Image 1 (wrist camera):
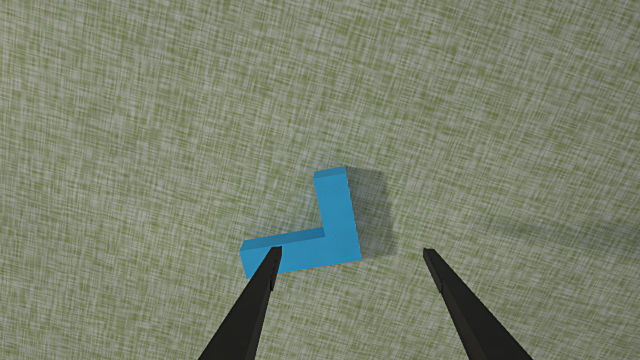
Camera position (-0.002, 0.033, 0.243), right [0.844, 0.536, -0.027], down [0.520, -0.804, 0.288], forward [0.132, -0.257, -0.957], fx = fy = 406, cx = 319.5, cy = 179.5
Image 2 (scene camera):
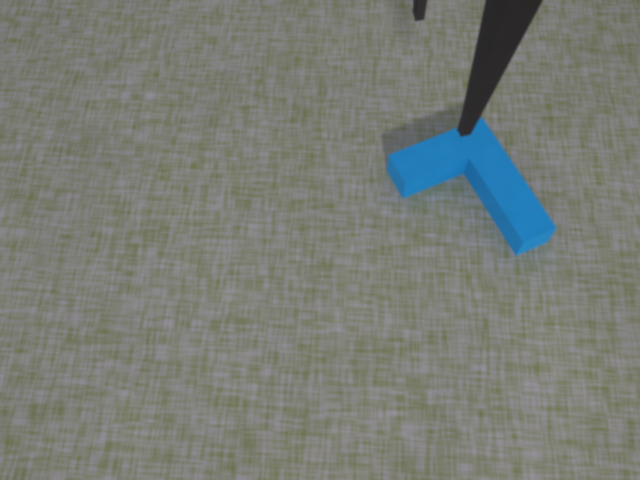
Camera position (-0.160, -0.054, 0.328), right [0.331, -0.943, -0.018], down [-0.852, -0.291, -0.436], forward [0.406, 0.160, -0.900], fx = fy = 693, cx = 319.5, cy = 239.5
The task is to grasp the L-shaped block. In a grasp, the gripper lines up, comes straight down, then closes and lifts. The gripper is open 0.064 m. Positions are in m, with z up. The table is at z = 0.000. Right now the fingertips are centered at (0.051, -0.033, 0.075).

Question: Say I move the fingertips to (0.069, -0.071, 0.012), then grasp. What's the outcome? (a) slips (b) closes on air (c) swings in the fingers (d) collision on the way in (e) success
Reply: d

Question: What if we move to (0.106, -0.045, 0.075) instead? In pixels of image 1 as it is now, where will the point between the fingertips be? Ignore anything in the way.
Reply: (433, 327)

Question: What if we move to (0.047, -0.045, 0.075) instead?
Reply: (330, 266)
